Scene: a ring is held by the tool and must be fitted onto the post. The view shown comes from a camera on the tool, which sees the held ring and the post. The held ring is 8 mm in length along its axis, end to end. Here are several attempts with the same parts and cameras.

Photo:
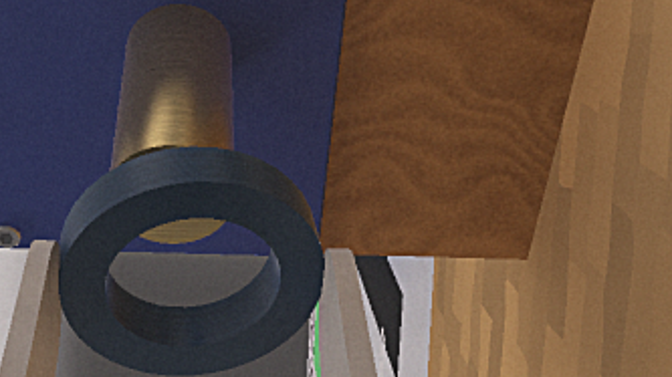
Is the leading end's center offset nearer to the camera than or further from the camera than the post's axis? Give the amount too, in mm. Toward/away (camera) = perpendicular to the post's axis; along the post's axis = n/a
nearer, 3 mm
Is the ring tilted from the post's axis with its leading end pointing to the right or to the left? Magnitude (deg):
left, 6.4 degrees
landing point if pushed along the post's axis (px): (189, 182)
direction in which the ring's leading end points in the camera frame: [-0.08, -0.53, 0.85]

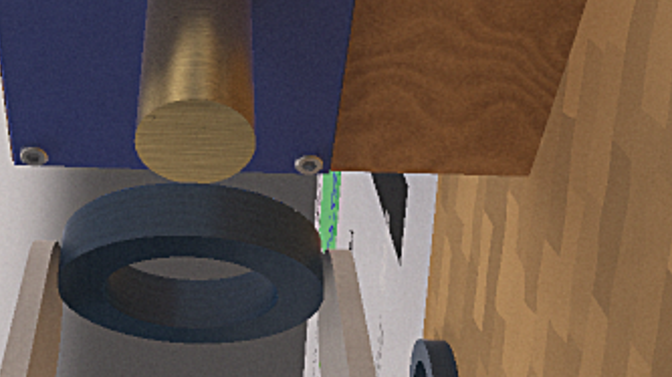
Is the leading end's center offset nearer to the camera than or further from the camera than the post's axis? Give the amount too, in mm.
nearer, 7 mm
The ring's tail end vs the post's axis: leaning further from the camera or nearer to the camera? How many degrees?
further, 13.2 degrees
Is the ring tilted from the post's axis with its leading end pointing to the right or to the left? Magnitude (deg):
right, 0.4 degrees
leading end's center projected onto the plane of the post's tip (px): (195, 114)
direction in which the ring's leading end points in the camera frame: [0.04, -0.80, 0.60]
